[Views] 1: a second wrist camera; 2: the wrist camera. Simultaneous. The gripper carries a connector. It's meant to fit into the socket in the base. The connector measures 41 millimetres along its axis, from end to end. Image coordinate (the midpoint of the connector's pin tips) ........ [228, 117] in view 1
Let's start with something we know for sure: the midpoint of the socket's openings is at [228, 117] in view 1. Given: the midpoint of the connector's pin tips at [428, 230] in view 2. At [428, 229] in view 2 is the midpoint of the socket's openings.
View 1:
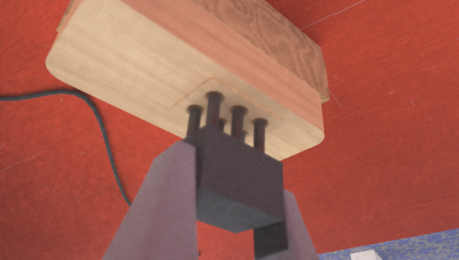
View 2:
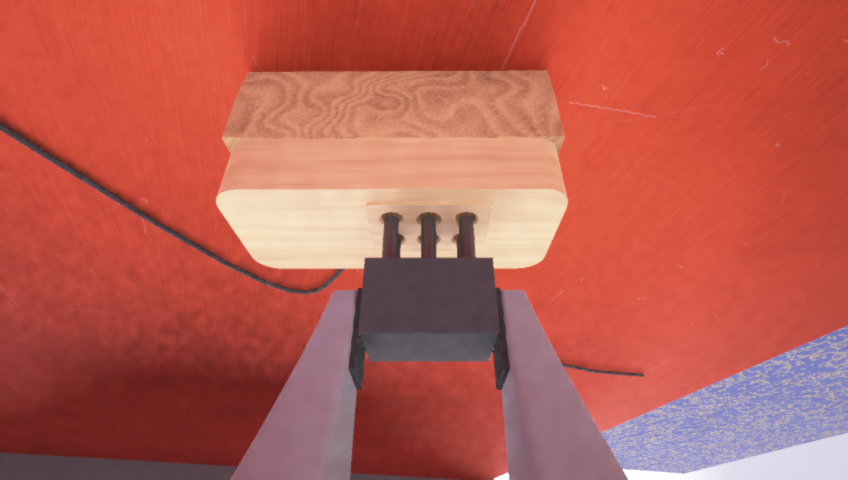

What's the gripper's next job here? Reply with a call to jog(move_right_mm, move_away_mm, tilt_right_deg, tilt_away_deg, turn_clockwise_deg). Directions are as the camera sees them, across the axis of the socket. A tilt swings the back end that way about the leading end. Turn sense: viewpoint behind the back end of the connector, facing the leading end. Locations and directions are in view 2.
jog(0.0, 0.1, 0, 0, 0)

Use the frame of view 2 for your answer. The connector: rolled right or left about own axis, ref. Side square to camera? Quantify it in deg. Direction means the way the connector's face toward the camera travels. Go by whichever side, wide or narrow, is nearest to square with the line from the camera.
0 deg
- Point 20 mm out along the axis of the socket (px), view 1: [224, 160]
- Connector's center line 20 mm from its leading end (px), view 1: [224, 161]
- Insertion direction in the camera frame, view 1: [0.07, -0.83, 0.55]
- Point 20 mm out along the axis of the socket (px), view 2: [428, 283]
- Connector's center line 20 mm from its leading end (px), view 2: [428, 283]
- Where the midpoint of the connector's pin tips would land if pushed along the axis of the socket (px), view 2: [428, 229]
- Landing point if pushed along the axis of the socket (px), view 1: [228, 117]

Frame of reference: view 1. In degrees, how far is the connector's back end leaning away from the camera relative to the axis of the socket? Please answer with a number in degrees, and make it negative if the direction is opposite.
0
